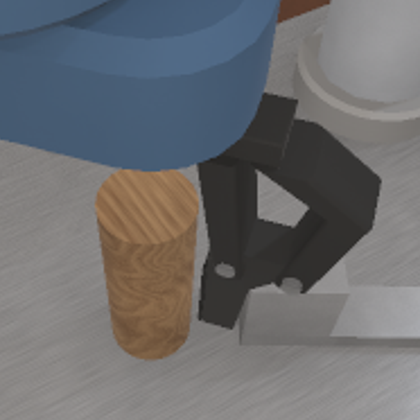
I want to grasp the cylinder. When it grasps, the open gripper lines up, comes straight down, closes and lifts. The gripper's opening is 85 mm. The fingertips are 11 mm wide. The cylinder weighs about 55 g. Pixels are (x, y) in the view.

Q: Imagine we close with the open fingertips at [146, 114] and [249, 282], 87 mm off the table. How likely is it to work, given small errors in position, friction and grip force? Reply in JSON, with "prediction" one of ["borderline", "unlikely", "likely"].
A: {"prediction": "unlikely"}
